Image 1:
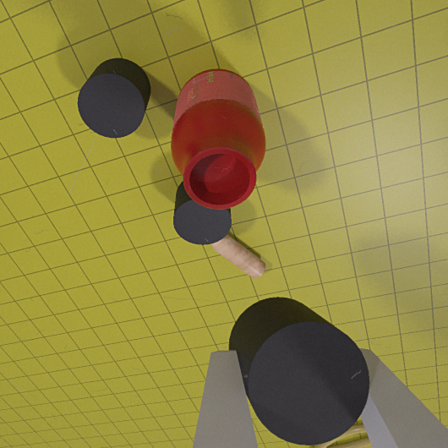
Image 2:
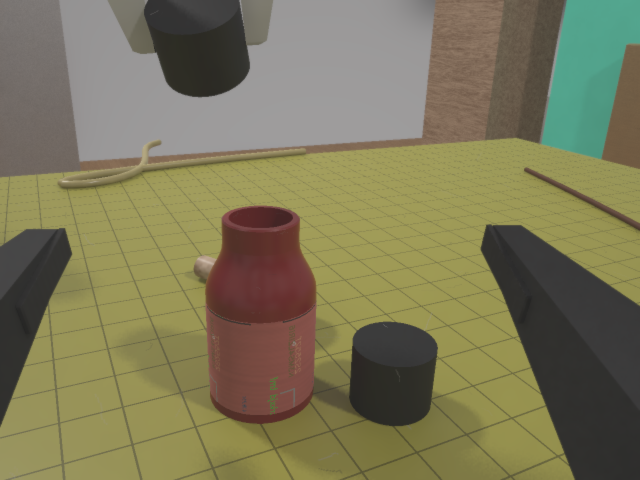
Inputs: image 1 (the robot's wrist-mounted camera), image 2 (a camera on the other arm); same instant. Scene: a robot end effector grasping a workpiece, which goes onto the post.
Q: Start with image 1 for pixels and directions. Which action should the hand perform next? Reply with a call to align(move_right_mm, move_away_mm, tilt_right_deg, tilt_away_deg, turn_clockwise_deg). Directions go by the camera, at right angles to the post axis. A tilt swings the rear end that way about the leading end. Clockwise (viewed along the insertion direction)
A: align(-13.3, -36.5, -13, 32, 0)
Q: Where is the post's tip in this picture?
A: (219, 180)
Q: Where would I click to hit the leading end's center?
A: (277, 346)
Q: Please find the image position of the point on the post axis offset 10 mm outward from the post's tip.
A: (220, 194)
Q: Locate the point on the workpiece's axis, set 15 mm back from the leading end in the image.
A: (294, 365)
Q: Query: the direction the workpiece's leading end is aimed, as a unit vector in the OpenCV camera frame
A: [-0.04, 0.01, 1.00]
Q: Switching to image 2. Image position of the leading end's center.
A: (207, 68)
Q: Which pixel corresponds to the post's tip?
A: (260, 217)
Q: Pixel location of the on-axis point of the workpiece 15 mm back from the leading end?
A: (198, 34)
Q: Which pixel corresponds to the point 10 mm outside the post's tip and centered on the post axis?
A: (260, 190)
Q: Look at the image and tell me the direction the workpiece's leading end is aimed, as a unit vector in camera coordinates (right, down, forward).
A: [0.04, 0.57, 0.82]
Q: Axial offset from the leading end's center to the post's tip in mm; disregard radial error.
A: 48.0 mm
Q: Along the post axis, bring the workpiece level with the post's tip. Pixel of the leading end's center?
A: (212, 190)
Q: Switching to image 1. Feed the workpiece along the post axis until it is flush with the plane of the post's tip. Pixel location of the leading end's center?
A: (261, 249)
